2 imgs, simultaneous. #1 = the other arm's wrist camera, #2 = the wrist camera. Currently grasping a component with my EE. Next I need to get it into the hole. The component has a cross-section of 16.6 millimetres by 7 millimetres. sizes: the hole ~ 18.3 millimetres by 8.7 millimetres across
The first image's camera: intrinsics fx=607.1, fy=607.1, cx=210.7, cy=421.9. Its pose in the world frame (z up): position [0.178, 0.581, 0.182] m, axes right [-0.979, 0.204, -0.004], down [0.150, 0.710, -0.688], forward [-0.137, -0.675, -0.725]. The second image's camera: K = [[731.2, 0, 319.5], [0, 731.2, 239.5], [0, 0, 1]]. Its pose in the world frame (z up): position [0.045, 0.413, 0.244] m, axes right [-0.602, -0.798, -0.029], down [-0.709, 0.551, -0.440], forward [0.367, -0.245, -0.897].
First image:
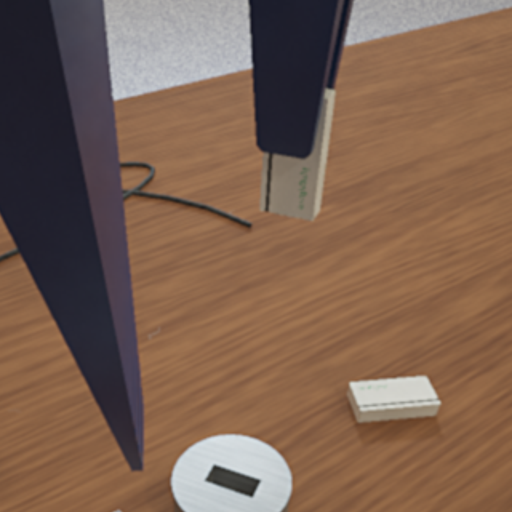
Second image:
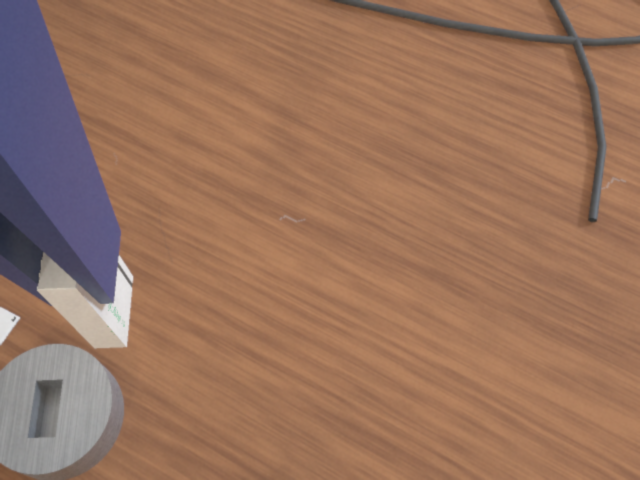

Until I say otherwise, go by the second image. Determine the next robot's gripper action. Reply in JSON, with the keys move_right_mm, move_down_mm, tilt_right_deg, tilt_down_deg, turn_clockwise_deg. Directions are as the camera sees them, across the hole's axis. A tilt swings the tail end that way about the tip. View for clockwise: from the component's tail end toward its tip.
{"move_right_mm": -44.0, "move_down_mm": 2.7, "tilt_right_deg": 0, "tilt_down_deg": 0, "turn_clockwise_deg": 0}
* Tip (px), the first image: (289, 210)
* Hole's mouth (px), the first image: (232, 480)
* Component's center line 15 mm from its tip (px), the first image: (294, 160)
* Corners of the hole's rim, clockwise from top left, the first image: (213, 463), (261, 479), (252, 498), (203, 481)
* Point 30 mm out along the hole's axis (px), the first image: (234, 421)
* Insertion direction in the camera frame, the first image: [0.00, 0.69, 0.73]
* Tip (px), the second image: (114, 311)
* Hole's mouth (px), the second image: (45, 408)
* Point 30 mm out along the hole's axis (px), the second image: (6, 383)
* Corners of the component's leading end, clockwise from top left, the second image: (102, 278), (133, 276), (126, 347), (94, 348)
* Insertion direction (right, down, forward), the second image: [0.03, 0.44, 0.90]
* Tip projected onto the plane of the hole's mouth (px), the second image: (183, 398)
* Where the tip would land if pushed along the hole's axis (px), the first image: (271, 398)
